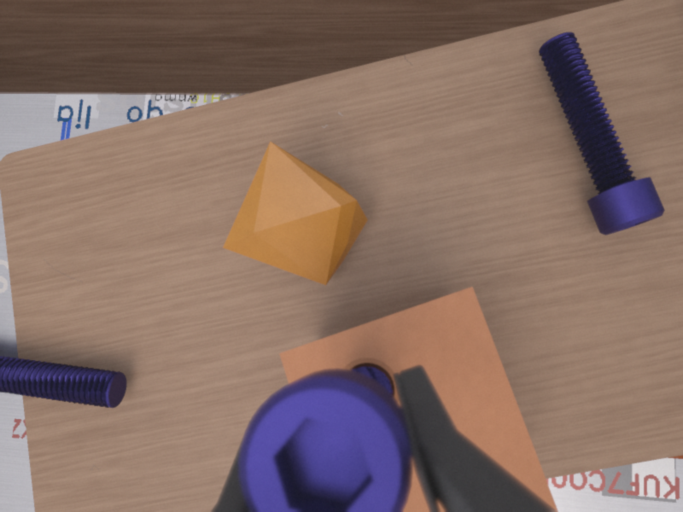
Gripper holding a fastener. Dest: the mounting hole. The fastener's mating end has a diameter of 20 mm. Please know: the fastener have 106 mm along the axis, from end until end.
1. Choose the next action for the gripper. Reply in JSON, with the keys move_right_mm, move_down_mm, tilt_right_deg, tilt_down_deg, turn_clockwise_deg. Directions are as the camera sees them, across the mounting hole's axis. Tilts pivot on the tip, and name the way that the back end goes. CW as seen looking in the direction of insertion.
{"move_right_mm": 0.0, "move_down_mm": 0.0, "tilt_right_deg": 0, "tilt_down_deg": 0, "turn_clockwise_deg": 0}
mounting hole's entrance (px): (367, 390)
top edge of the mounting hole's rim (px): (367, 363)
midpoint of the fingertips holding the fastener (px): (344, 419)

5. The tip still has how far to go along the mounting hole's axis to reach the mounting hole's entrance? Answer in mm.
Unclear when looking along the axis: about 4 to 26 mm. A side view would settle it.
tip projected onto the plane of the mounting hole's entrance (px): (367, 390)
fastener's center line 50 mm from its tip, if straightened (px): (352, 415)
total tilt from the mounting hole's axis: 0°
